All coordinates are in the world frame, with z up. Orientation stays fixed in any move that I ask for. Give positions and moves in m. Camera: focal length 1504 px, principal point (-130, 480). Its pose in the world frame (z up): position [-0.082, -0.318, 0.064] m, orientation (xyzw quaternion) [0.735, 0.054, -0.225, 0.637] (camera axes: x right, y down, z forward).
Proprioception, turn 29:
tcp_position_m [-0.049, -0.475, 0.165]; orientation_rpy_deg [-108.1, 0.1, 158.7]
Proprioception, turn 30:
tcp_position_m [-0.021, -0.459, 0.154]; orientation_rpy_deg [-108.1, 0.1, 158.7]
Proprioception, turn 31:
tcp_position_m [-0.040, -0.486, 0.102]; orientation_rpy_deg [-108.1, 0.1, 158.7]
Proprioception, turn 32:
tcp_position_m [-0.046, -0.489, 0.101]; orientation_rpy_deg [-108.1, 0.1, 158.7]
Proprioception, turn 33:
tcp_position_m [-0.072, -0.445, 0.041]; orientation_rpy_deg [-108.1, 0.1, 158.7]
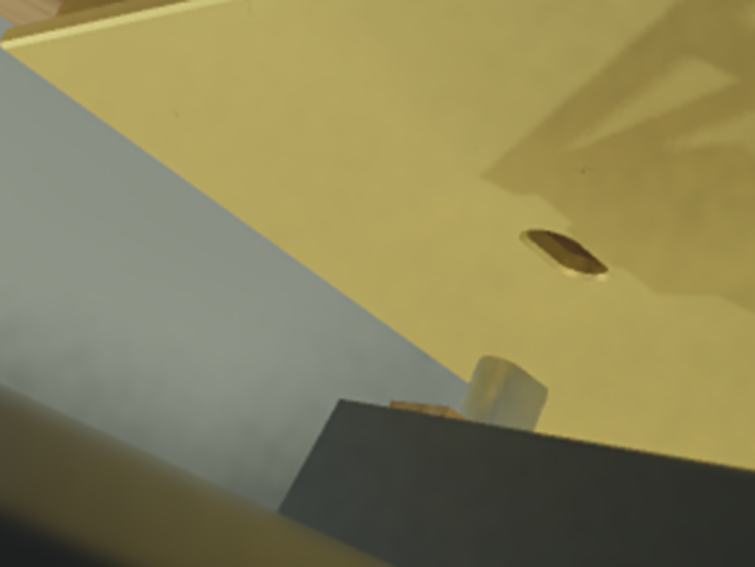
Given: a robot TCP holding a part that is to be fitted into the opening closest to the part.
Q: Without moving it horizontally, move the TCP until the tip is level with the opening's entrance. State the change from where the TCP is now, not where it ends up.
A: [0.000, 0.000, -0.011]
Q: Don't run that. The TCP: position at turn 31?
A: [-0.040, -0.486, 0.102]
